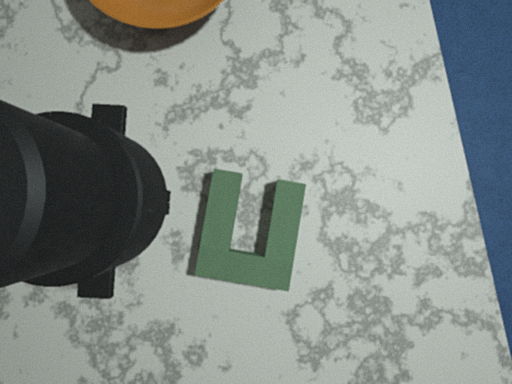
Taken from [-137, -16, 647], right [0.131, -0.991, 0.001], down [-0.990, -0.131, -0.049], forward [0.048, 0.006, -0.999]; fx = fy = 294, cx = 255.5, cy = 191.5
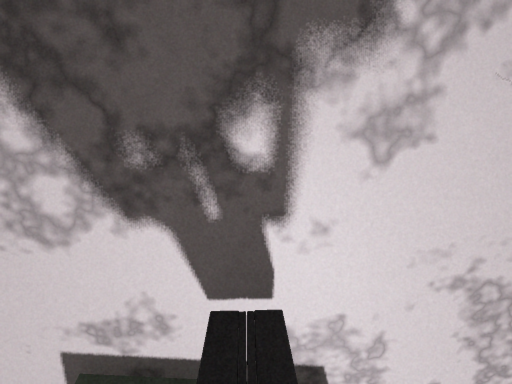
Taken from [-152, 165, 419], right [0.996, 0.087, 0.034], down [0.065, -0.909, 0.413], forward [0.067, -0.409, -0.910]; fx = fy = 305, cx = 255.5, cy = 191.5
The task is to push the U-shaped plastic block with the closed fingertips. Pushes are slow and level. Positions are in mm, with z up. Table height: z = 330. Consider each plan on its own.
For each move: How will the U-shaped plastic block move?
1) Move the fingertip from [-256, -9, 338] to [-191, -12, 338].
It slides along with almost no turn.
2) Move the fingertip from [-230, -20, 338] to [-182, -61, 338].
It slides, and turns counterclockwise by about 30° (seen from above).
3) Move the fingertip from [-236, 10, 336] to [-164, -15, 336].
It slides along with almost no turn.
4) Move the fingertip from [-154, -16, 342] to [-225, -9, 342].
It slides along with almost no turn.
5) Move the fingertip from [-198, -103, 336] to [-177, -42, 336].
It slides along with almost no turn.
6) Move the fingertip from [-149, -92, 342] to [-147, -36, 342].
It slides, and turns counterclockwise by about 10° (seen from above).
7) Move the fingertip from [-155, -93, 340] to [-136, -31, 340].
It slides, and turns counterclockwise by about 20° (seen from above).
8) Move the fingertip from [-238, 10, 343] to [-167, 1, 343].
It slides, and turns clockwise by about 15° (seen from above).
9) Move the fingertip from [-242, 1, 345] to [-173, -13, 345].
It slides along with almost no turn.
